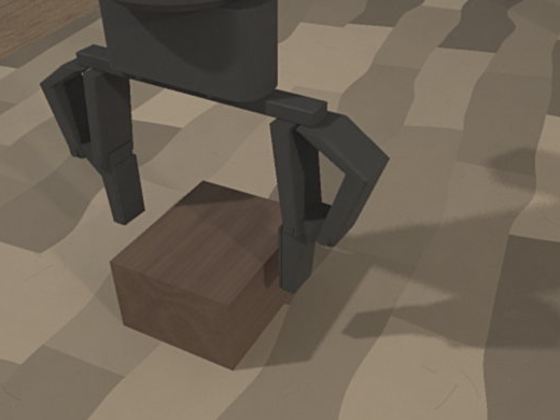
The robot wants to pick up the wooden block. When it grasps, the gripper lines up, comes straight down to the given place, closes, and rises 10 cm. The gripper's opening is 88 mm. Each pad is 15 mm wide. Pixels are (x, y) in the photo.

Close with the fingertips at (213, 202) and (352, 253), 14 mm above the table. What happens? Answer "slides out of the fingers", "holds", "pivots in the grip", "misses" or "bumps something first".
misses
